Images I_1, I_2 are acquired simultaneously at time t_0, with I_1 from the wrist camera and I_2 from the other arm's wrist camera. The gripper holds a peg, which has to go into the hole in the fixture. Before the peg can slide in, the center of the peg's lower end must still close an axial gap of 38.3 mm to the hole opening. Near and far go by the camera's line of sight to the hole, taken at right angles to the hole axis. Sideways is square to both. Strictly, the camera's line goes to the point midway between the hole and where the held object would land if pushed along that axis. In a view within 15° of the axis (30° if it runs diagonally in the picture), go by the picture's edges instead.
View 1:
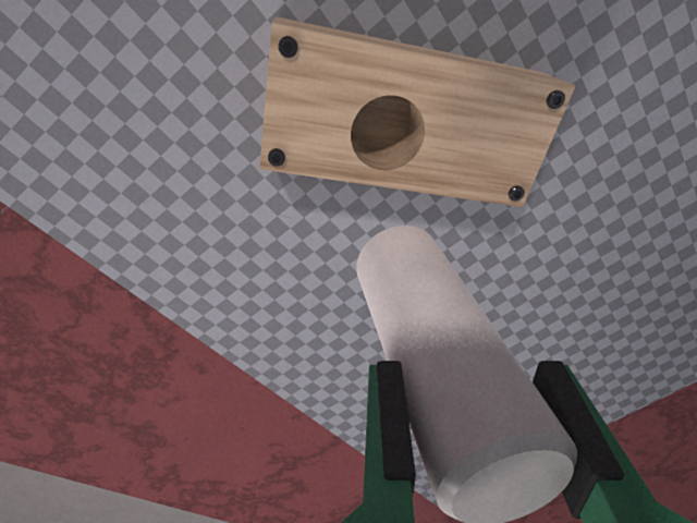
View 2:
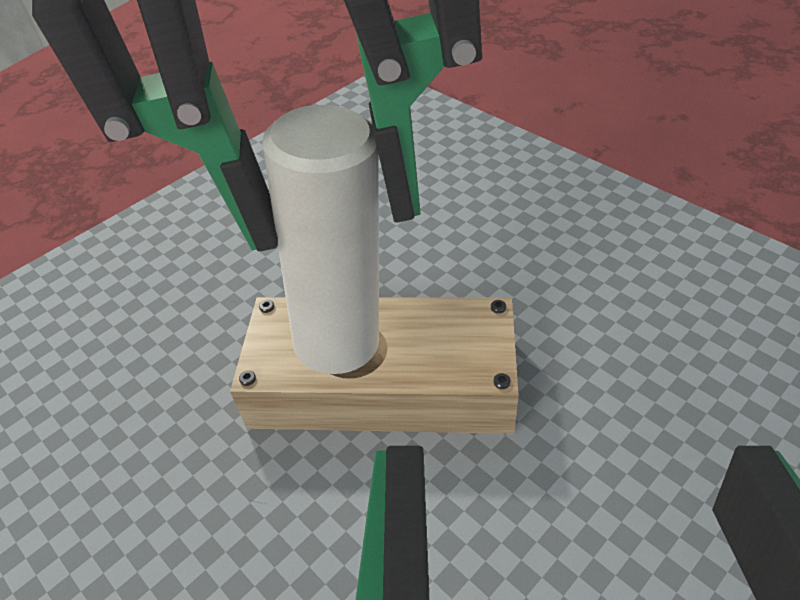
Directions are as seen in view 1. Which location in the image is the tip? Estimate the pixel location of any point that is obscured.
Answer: [396, 259]
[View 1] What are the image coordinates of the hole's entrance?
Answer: [387, 134]
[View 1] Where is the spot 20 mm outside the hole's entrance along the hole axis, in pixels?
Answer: [398, 153]
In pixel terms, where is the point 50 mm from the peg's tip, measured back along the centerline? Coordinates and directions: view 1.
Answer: [457, 381]
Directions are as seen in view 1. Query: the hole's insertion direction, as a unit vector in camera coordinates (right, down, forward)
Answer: [-0.10, -0.55, 0.83]
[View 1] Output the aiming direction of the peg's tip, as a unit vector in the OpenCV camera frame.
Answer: [-0.19, -0.54, 0.82]
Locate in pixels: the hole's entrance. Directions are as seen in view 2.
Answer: [352, 350]
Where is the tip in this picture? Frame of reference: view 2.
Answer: [336, 343]
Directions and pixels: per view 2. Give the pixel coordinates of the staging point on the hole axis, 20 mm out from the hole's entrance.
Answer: [345, 315]
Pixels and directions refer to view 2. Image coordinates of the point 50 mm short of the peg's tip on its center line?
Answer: [326, 216]
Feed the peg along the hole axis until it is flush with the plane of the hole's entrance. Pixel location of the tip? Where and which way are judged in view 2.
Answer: [351, 412]
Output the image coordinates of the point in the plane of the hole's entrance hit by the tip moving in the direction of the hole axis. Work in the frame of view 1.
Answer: [378, 206]
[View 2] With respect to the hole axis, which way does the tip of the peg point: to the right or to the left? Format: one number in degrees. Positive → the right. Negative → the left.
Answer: -5
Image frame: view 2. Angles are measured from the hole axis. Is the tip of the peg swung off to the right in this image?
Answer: No.
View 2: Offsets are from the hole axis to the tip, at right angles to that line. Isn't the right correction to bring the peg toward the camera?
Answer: No
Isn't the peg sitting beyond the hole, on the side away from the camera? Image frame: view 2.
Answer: No
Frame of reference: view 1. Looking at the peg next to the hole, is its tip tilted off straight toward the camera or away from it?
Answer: Its tip is tilted off toward the camera.
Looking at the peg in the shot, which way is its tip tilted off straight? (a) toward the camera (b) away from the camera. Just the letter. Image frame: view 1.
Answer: a
